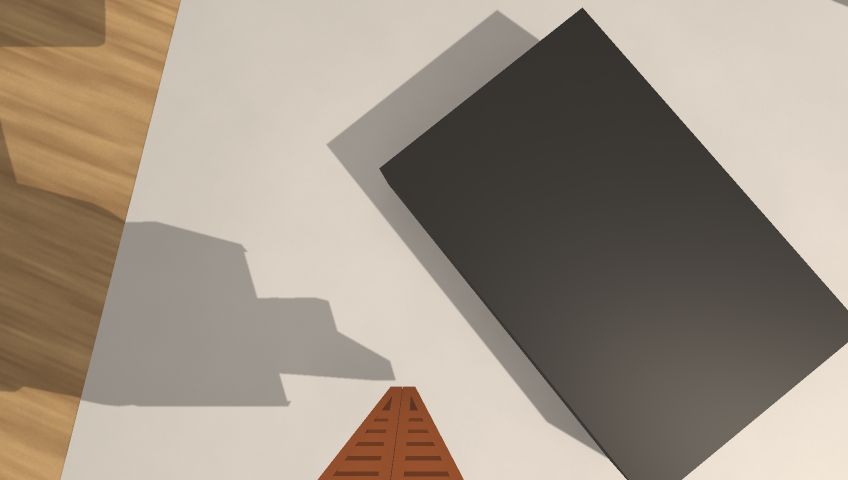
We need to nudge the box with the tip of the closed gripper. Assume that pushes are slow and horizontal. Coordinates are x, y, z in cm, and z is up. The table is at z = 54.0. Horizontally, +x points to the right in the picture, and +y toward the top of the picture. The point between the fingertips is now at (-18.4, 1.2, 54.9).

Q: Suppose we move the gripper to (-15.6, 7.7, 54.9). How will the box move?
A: It slides, and turns clockwise by about 15° (seen from above).
